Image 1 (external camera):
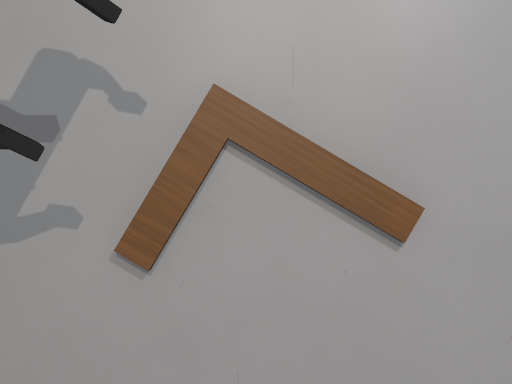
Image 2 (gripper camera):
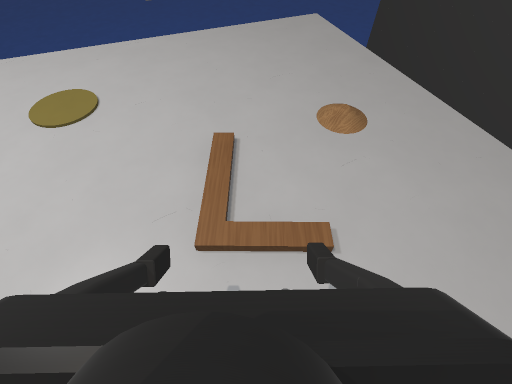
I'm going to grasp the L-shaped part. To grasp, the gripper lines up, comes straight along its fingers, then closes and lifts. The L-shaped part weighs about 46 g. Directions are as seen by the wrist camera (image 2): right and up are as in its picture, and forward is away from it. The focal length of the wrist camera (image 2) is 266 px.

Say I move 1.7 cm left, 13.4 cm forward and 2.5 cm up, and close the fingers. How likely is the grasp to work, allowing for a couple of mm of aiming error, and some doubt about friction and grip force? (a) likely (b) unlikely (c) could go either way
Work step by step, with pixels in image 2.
Open fingertips: (195, 201) and (266, 200)
Their height above the table: 0.9 cm
Way in: clear.
The fingers overlap it by 0.7 cm from their tips.
Width at the pads: 2.6 cm
Once gripped, the pads press on it head-on.
Weight: about 46 g
Center of mass: (238, 201)
The pads can hold that.
Answer: a
